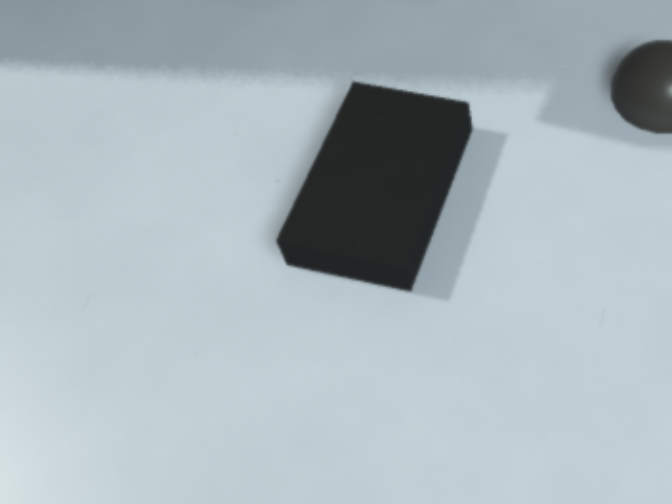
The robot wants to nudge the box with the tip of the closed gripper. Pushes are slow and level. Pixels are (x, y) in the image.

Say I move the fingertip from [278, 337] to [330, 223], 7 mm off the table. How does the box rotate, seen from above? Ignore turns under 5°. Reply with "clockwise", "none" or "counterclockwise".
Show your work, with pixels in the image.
In the image, it goes mostly up.
The center of mass is at [380, 181]. Projected to the push's height, it's at [381, 185].
The push's line passes left of the center of mass.
Pushing up, left of the center of mass, turns it clockwise.
Answer: clockwise
